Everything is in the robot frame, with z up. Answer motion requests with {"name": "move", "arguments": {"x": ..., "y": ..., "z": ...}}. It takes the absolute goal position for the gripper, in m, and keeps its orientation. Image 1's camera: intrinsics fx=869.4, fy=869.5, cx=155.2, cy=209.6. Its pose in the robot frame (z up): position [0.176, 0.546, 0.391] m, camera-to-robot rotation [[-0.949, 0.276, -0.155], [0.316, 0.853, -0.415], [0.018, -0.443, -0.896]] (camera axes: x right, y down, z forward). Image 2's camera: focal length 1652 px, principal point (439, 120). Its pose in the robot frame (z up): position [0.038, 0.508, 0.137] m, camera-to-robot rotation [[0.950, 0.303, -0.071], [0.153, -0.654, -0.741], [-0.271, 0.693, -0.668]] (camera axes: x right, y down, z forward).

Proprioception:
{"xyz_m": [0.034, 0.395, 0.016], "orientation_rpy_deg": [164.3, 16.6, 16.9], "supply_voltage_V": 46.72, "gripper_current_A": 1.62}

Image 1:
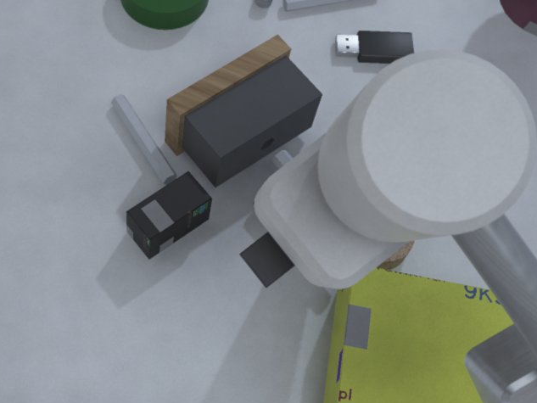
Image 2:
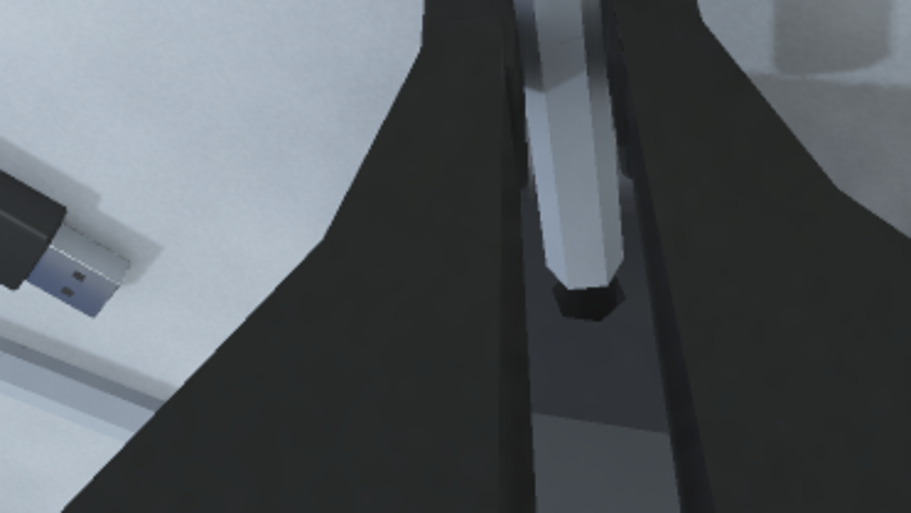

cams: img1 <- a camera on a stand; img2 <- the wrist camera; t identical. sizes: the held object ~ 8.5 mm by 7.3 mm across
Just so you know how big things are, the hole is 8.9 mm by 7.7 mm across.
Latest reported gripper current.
1.62 A
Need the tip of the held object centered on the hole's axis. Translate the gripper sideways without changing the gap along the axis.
{"name": "move", "arguments": {"x": 0.033, "y": 0.395, "z": 0.013}}
